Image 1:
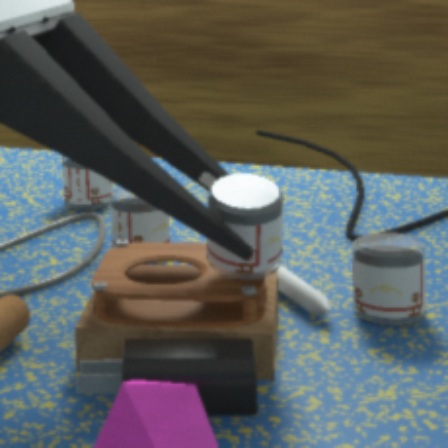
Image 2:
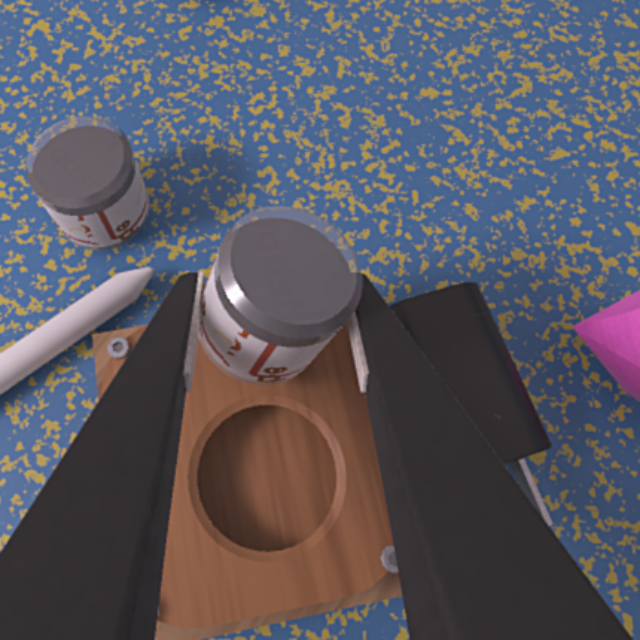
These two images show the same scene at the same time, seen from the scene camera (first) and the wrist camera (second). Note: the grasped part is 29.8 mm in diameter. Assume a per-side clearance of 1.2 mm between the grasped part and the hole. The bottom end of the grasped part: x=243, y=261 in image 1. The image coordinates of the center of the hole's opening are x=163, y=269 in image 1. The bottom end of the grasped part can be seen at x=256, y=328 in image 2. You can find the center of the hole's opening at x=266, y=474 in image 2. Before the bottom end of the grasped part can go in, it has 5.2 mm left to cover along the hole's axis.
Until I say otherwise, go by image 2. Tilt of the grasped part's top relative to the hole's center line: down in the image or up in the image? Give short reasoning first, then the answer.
Bottom at x=256, y=328
30 mm back along its center line: x=291, y=270
If it were straight, that would be at x=255, y=284
The difference has a component of 16.0 px up in the image
At about 4.71 px/mm, that's 16.0 / 4.71 = 3.4 mm
Its top leans asin(3.4 / 30) = 7° that way, so its bottom points down in the image
Final answer: Up

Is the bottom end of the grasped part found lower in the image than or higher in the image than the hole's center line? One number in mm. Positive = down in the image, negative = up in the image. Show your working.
Bottom at x=256, y=328, hole at x=266, y=474
Gap along the axis ≈ 5.2 mm
Pushed straight in, it lands at x=256, y=334
Its miss has a component of 139.9 px up in the image
Scale that way ≈ 4.22 px/mm
Offset = 139.9 / 4.22 = 33.2 mm
Final answer: -33.2
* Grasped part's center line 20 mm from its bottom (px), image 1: x=244, y=218
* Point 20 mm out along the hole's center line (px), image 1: x=161, y=221
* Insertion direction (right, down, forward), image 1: [0.04, 1.00, 0.08]
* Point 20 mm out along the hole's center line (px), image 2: x=267, y=467
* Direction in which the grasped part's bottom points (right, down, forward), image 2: [-0.23, 0.47, 0.85]
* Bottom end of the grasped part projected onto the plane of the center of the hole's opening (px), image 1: x=244, y=274
